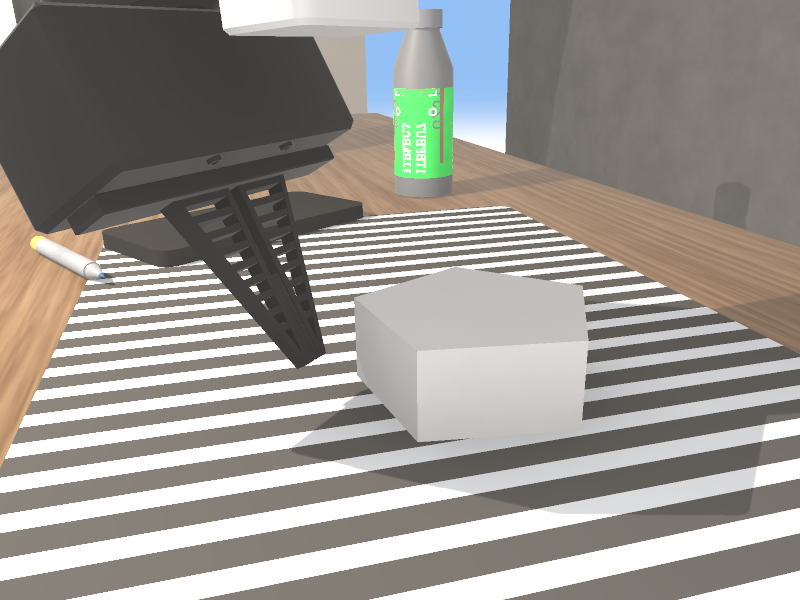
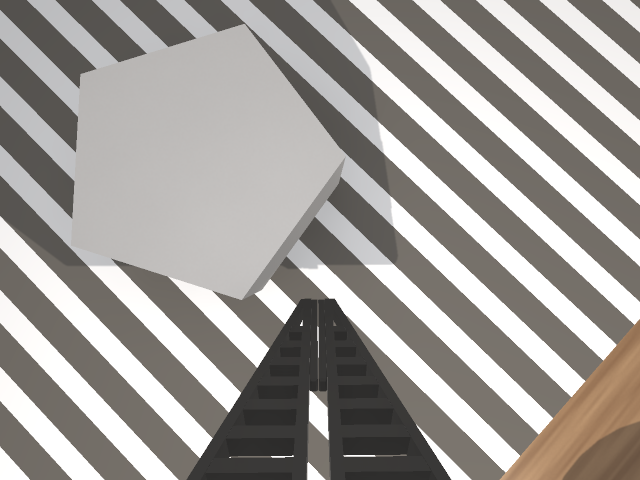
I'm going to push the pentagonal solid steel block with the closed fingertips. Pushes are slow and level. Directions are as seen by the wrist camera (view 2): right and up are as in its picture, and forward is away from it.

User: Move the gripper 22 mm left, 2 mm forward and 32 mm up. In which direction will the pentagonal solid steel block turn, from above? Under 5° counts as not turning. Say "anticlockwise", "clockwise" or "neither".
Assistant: neither
